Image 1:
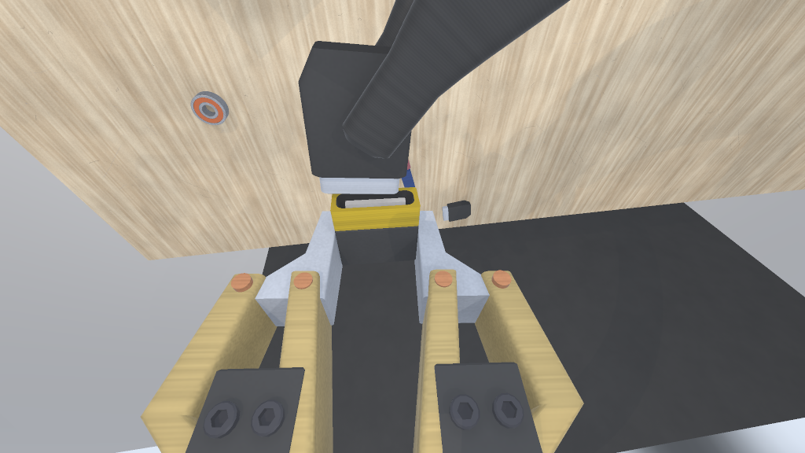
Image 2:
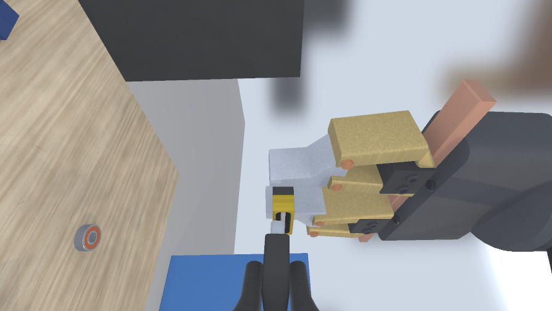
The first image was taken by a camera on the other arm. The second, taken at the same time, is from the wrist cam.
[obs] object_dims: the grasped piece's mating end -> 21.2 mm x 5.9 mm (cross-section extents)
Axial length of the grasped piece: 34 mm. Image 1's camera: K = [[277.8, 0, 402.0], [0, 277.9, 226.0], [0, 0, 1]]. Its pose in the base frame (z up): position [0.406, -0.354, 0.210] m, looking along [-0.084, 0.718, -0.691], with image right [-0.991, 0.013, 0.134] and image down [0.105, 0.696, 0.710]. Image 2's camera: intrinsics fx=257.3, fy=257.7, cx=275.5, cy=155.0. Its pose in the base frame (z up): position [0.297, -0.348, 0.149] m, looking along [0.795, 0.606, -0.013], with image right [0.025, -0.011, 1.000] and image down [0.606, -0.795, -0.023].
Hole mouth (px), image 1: (375, 199)
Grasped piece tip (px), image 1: (360, 188)
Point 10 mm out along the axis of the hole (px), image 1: (373, 168)
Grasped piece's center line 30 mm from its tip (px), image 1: (358, 68)
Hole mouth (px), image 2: (283, 223)
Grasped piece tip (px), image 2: (277, 232)
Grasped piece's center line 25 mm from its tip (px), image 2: (275, 293)
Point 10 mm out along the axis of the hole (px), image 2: (283, 246)
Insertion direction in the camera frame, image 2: [0.00, -0.77, 0.63]
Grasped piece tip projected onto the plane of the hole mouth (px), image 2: (277, 227)
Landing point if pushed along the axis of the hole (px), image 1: (361, 194)
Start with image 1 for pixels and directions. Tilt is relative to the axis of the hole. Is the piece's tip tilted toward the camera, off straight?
Yes.
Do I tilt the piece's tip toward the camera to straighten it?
No.
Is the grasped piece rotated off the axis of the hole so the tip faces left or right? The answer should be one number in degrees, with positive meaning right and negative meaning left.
-4
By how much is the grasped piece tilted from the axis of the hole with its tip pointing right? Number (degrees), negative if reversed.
-4
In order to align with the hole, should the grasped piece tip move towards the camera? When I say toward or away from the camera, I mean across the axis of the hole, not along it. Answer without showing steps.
Yes
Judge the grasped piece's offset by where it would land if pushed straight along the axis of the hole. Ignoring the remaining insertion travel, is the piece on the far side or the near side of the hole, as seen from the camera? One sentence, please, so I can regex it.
It is on the far side.
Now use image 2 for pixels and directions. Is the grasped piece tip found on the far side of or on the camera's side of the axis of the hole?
Far side
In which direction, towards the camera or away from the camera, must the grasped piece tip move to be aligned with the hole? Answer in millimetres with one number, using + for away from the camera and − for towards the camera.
-3.9
